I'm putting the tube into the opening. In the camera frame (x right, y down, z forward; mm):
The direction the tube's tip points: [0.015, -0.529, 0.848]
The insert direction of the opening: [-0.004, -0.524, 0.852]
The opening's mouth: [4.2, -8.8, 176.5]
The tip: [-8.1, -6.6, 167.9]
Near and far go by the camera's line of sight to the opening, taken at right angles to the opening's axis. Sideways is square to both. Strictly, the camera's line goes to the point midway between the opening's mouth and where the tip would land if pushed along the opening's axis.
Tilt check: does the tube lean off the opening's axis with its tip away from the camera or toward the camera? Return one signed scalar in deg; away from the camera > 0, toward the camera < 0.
0

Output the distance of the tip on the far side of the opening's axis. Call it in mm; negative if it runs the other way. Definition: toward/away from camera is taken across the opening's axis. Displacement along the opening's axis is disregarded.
-2

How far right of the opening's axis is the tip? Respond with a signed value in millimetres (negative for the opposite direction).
-12

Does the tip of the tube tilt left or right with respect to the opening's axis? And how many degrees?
right, 1°
